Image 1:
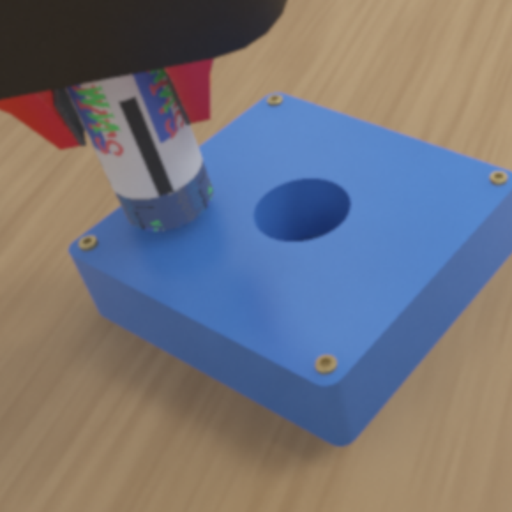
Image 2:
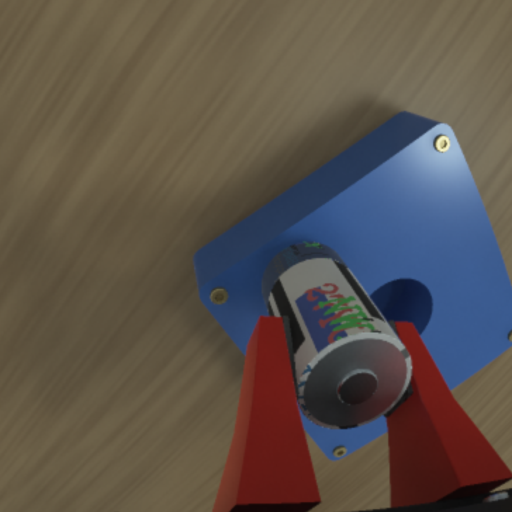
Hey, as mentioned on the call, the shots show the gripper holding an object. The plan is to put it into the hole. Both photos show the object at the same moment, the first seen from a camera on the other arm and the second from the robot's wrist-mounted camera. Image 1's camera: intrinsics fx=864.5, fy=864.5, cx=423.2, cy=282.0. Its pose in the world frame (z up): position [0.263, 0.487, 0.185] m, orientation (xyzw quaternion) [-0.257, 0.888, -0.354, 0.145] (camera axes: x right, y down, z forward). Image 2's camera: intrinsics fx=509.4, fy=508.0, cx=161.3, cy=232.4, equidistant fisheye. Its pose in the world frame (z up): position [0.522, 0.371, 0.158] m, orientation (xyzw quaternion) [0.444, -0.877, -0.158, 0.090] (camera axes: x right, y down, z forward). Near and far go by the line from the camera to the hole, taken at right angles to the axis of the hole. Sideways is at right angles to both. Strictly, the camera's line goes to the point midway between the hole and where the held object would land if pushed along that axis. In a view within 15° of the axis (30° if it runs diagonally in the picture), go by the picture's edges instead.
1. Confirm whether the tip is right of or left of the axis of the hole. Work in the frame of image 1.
left
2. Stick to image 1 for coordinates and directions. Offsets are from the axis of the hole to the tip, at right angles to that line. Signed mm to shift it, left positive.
-35.7 mm
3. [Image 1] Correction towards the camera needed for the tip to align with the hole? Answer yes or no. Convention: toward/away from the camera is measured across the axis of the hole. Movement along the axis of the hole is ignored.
yes
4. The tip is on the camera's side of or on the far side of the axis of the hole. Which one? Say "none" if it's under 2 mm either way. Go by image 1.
far side
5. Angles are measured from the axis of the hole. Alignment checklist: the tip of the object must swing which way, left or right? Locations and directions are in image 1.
left
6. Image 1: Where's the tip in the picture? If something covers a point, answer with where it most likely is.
(170, 201)
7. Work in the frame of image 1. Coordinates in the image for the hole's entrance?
(302, 208)
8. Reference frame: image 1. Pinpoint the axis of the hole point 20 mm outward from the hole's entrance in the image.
(289, 153)
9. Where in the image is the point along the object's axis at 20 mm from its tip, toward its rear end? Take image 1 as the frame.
(146, 146)
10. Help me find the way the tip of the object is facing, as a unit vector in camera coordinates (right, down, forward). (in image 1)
[0.11, 0.70, 0.71]
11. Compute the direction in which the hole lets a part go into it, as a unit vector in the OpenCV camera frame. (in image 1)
[0.08, 0.70, 0.71]
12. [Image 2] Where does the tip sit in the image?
(304, 282)
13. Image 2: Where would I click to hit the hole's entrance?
(396, 316)
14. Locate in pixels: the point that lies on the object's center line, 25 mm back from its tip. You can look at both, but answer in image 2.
(326, 325)
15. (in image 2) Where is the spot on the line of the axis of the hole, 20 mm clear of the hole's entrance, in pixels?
(421, 349)
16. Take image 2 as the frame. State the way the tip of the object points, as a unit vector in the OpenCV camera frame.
[0.02, -0.35, 0.94]
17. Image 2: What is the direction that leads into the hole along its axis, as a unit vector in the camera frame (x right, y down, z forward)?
[-0.02, -0.36, 0.93]
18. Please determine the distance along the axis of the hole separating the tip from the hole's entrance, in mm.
3.3
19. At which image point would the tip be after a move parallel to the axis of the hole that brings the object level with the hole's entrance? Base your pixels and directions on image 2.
(301, 277)
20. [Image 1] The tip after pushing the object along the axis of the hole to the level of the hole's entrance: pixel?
(173, 210)
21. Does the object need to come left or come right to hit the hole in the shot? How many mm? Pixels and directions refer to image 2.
Right, 17.0 mm
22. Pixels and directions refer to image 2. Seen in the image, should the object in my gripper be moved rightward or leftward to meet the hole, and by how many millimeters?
Rightward, 17.0 mm
